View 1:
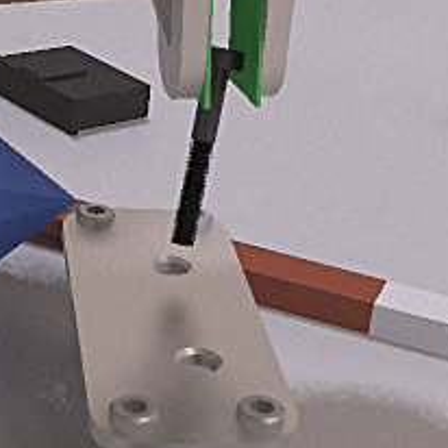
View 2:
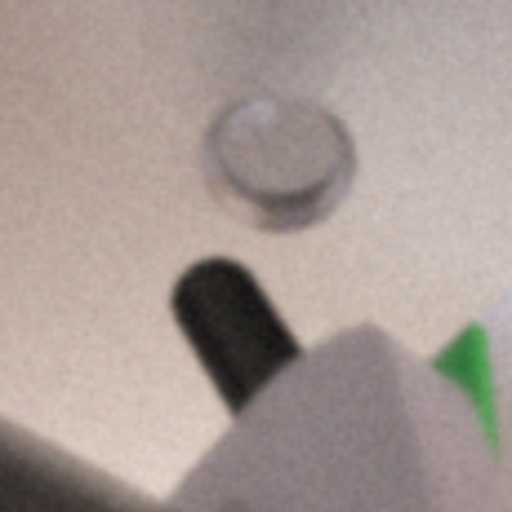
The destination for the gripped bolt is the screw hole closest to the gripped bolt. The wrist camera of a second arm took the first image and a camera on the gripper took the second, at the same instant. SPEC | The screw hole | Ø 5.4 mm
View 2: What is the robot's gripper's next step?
Tilt the gripped bolt's back end 16 degrees left and 8 degrees away from the camera, pivoting on its tip. Move the gripped bolt 2.1 mm right and 3.7 mm toward the camera. Then guide it straight in.

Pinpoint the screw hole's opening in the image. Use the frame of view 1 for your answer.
[170, 265]

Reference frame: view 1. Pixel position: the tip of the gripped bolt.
[182, 244]

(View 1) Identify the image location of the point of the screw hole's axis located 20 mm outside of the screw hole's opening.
[183, 148]

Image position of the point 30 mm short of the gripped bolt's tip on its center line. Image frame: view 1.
[220, 51]

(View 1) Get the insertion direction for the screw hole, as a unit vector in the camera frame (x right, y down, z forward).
[-0.11, 0.90, 0.42]

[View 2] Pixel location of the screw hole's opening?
[278, 163]

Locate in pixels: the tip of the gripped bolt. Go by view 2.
[213, 297]

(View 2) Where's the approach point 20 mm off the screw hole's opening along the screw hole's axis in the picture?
[257, 400]

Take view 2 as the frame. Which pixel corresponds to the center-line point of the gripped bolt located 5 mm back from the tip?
[242, 343]

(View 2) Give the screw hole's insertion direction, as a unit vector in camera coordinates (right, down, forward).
[0.01, -0.53, 0.85]

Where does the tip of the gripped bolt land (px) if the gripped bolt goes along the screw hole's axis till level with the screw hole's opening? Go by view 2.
[221, 233]

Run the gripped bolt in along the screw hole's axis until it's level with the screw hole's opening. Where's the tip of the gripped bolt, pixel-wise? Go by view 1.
[178, 277]

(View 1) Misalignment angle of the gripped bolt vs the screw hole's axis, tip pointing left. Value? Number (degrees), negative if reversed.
+5

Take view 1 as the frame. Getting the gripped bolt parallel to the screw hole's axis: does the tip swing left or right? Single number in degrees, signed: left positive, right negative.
-5
